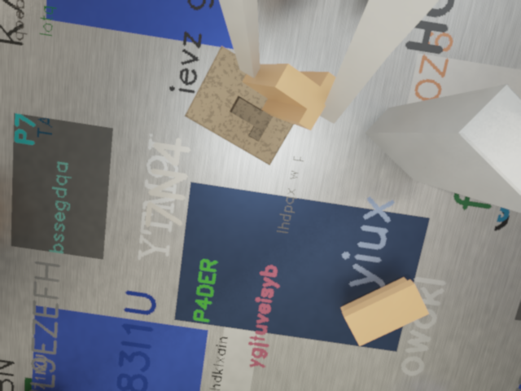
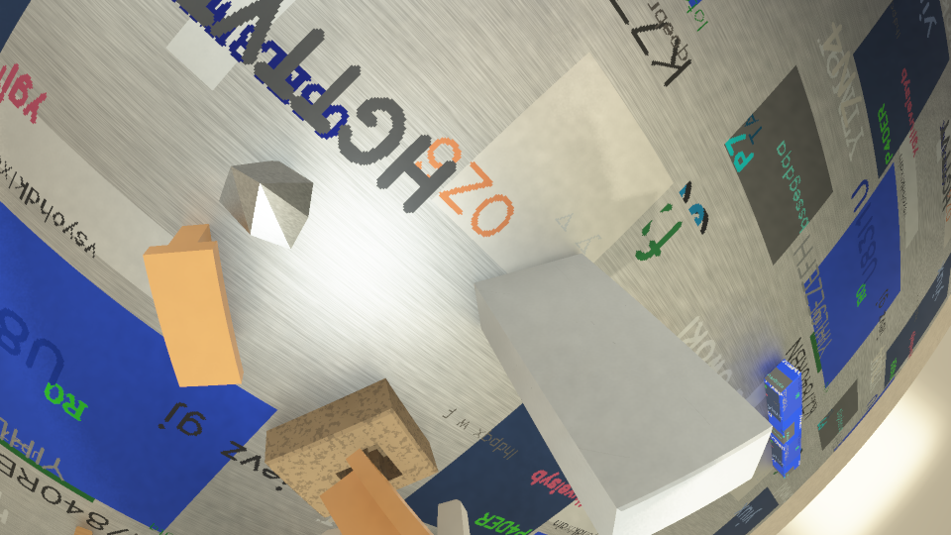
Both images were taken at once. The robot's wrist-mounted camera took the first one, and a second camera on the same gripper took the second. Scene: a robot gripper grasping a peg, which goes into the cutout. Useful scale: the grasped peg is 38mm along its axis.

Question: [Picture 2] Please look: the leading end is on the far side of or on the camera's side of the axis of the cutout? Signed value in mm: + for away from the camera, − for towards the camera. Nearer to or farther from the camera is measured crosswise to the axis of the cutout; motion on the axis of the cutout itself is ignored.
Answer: -11.1

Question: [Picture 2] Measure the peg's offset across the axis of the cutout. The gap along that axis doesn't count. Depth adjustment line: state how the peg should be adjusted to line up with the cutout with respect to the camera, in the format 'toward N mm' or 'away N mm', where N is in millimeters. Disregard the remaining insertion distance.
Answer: away 11.1 mm

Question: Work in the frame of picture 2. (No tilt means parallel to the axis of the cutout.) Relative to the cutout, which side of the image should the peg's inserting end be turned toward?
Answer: Right

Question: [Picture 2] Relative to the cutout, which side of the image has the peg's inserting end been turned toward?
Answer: Left

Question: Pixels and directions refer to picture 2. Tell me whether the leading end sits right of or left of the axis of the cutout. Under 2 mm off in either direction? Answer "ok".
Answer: Left

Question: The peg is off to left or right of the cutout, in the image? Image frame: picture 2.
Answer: Left

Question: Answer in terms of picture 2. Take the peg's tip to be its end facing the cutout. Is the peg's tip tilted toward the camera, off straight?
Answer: No.

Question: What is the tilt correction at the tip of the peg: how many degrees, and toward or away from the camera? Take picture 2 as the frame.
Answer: 9° toward the camera

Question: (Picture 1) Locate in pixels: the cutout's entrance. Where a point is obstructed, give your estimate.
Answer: (251, 113)

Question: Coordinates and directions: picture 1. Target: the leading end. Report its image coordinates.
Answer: (264, 85)

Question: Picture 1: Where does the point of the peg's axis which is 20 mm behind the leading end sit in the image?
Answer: (282, 88)

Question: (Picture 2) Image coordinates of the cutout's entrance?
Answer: (365, 470)

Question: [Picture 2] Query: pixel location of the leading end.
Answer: (350, 484)

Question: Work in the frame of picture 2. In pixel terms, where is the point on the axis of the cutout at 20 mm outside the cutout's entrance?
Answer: (374, 519)

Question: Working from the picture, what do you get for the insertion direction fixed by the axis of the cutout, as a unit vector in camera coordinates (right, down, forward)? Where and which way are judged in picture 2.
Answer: [-0.29, -0.42, 0.86]

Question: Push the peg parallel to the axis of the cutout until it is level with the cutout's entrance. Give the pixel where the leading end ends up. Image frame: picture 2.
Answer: (346, 448)

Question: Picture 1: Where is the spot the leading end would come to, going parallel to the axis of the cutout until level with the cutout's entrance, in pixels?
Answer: (264, 89)
